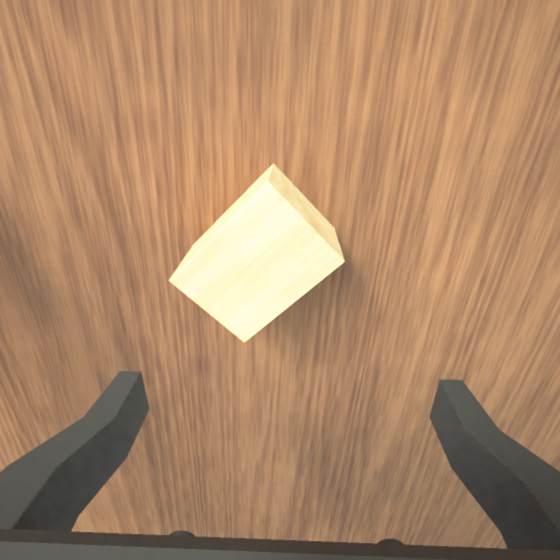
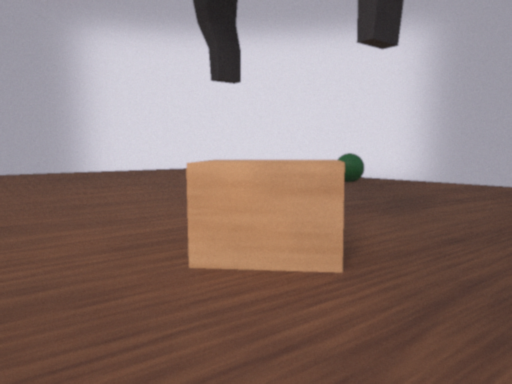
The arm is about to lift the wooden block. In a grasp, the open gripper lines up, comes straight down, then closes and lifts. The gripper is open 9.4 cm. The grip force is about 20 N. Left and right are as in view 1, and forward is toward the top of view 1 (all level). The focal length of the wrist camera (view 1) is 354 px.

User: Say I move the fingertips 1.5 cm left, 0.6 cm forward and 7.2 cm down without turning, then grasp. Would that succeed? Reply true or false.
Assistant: false

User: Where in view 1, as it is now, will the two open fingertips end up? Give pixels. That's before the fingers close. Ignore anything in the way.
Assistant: [167, 276] and [354, 280]

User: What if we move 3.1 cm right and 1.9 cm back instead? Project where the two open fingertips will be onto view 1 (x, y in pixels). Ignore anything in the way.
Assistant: [243, 434] and [515, 442]

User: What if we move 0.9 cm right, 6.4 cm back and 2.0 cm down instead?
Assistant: [205, 462] and [410, 469]

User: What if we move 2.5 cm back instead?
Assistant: [157, 443] and [419, 451]

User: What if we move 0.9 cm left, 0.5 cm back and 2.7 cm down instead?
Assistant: [152, 349] and [385, 355]
